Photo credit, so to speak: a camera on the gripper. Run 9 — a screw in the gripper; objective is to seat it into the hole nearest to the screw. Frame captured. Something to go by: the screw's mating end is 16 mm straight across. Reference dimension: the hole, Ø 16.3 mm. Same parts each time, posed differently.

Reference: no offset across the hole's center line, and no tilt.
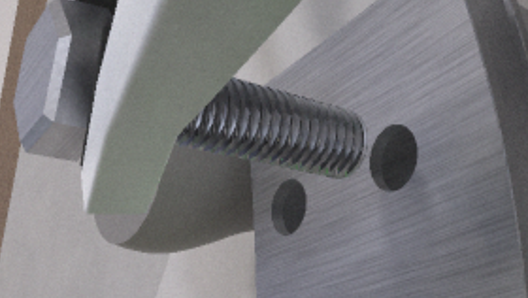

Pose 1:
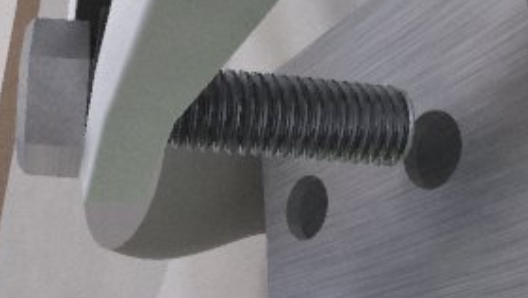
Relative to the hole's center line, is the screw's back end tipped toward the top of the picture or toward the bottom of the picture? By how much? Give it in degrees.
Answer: 9° down
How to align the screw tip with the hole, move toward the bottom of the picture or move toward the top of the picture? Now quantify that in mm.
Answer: 2.2 mm down
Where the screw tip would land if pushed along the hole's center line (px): (426,136)
